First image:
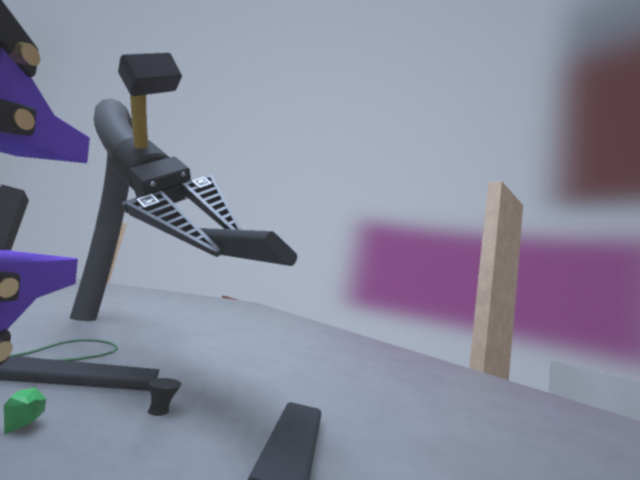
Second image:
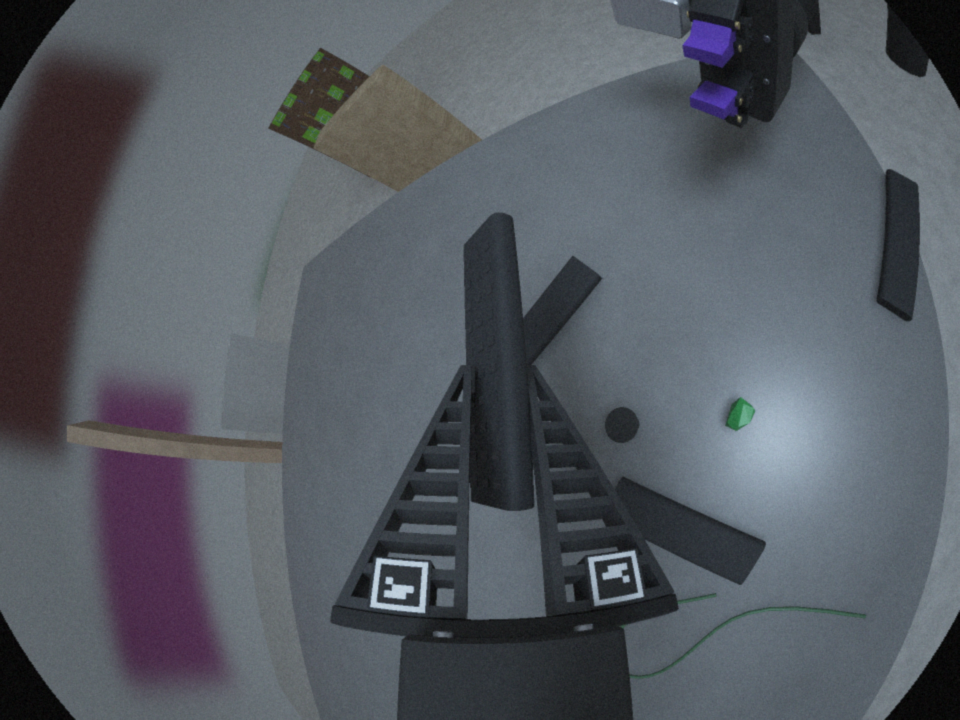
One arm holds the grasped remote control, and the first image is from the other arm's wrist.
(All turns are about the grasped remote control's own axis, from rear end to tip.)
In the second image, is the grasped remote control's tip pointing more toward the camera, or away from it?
away
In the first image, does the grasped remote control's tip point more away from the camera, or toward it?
toward
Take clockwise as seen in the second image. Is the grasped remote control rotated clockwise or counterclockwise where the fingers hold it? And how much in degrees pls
clockwise, 29.0°
